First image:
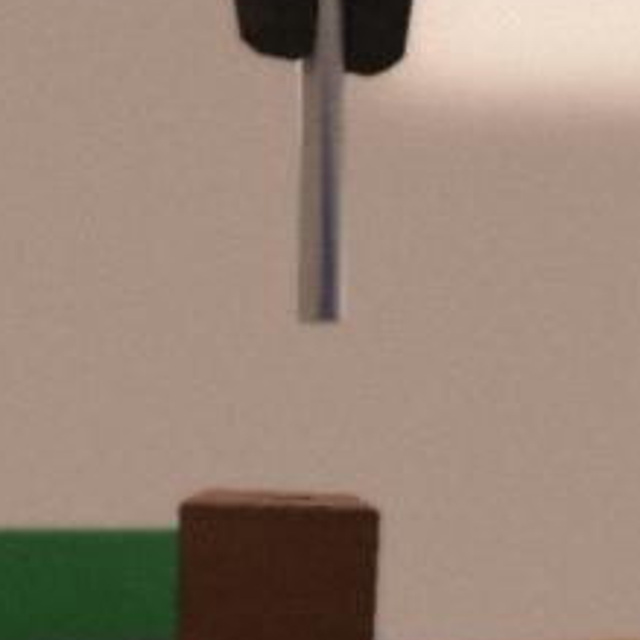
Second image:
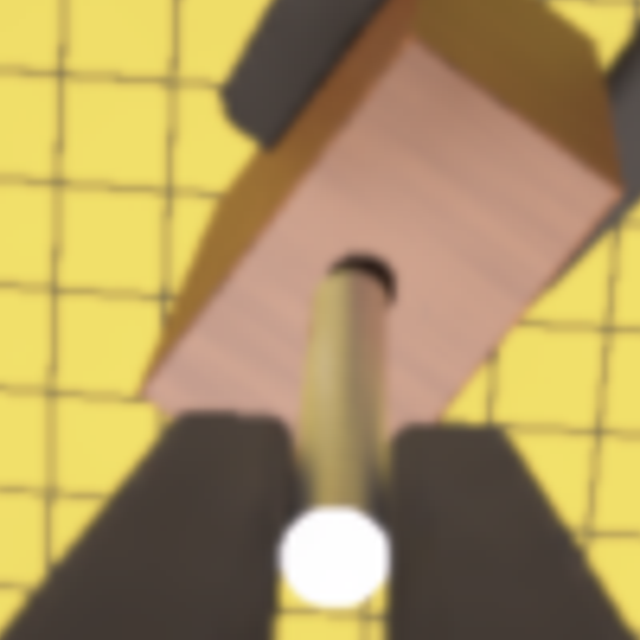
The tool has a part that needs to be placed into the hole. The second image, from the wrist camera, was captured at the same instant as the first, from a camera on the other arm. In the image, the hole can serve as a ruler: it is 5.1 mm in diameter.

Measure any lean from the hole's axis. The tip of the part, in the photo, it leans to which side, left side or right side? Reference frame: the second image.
left
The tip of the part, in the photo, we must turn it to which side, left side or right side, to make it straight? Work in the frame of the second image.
right
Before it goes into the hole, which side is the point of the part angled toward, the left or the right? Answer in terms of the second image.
It's angled toward the left.
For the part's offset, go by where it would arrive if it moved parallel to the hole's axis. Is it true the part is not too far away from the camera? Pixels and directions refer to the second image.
Yes
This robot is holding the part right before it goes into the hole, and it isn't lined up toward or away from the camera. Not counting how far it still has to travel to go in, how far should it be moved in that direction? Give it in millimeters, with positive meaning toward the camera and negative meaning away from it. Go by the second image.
-4 mm
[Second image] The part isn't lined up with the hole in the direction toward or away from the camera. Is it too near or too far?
Too near
